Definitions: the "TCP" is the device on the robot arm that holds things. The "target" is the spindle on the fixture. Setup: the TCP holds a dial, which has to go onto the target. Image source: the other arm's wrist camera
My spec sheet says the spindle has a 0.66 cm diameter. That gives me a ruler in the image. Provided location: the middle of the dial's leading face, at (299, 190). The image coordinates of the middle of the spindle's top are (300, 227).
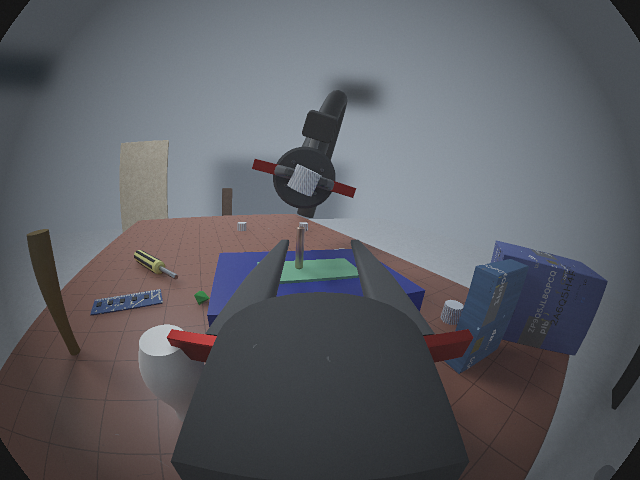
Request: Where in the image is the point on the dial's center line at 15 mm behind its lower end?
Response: (308, 172)
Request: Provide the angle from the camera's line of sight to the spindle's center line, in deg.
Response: 78 degrees
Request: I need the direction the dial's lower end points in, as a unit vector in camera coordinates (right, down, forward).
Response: [-0.45, 0.85, 0.26]
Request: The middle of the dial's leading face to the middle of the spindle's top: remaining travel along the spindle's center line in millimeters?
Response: 28.3 mm
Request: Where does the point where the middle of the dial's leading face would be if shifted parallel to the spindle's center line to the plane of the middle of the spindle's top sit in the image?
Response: (297, 226)
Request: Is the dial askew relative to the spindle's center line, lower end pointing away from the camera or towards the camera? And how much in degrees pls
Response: Away, 4 degrees
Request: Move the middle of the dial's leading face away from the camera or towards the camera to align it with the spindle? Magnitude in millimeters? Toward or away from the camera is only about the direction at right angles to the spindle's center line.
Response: Hard to tell from this view: probably between 6.0 mm towards and 10.0 mm away. I'd look again from closer, or from another side.
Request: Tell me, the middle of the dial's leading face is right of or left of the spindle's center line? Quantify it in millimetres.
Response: Left, 2.7 mm
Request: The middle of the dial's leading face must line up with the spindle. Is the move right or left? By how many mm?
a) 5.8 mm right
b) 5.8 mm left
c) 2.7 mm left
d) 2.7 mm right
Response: d
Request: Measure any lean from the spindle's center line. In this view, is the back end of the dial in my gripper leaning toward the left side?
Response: No
